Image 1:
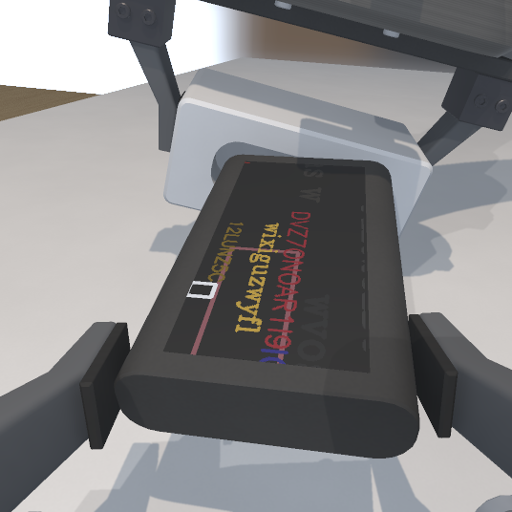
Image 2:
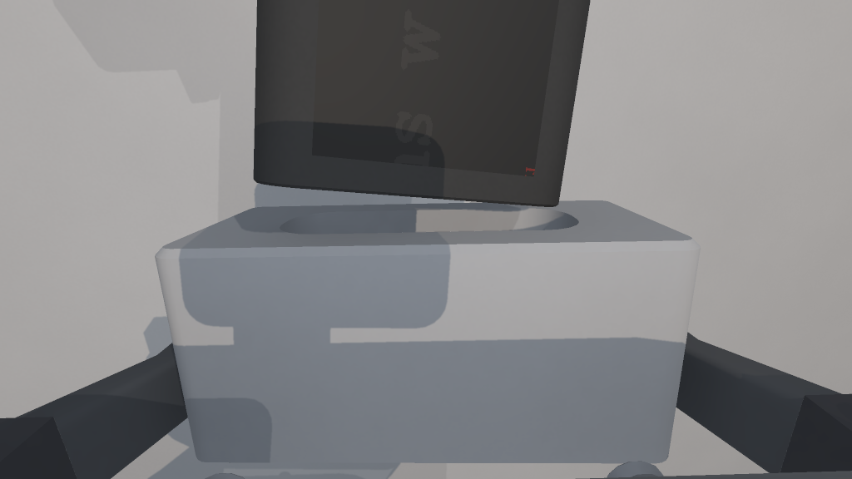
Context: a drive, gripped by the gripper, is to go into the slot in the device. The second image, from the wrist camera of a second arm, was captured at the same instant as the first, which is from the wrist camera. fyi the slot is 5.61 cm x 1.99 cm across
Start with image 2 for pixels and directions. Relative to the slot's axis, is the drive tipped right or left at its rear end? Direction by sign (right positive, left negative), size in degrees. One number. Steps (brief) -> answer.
Tip at (415,193)
20 mm back along its center line: (426,76)
If it were straight, that would be at (411,74)
The difference has a component of 14.5 px right
At about 5.92 px/mm, that's 14.5 / 5.92 = 2.4 mm
Its rear end leans asin(2.4 / 20) = 7° that way, so its tip points left
=> 7

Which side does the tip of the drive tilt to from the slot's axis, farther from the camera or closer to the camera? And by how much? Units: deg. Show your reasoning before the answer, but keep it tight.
Tip at (415,193)
20 mm back along its center line: (426,76)
If it were straight, that would be at (411,74)
The difference has a component of 1.2 px farther from the camera
At about 0.75 px/mm, that's 1.2 / 0.75 = 1.6 mm
Its rear end leans asin(1.6 / 20) = 5° that way, so its tip points closer to the camera
=> 5 degrees closer

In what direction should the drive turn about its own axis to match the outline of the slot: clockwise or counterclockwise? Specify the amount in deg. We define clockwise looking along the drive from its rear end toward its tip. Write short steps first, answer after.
Across its tip, its midline runs from (257,180) to (545,203)
Matched to the slot, that would run from (269,178) to (562,207)
So it's rolled about 16° counterclockwise
=> 16 degrees clockwise

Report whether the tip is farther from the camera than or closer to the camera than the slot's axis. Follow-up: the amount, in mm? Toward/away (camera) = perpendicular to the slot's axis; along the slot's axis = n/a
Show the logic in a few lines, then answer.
Image 2: tip at (415,193), slot at (427,219)
Image 1: tip at (305,181), slot at (294,184)
Let g be the gap along the axis, d the offset away from image 2's camera, and s the offset to the right in image 2
s ≈ -2.2 mm
In image 2 it looks 4.8 mm out along the axis: 0.98 g + 0.21 d = 4.8
In image 1 it looks -0.7 mm out along the axis: 0.45 g + 0.85 d - 0.27 s = -0.7
Solving: g = 5.9 mm, d = -4.6 mm
=> 4.6 mm closer

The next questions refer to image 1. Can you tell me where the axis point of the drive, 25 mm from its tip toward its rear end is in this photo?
(296,225)

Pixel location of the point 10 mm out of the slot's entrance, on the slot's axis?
(295,198)

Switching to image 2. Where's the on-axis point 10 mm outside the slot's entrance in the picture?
(426,167)

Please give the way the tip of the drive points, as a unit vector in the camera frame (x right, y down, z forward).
[-0.10, 0.98, 0.18]

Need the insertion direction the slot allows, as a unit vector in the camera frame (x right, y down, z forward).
[0.03, 0.97, 0.26]

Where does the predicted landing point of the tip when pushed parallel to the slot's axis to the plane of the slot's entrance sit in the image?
(416,225)

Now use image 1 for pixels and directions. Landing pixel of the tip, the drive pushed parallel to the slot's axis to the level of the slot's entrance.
(304,173)

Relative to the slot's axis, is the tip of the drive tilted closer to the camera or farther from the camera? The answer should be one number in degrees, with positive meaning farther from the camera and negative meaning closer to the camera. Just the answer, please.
-2

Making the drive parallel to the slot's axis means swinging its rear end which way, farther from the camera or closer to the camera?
Closer
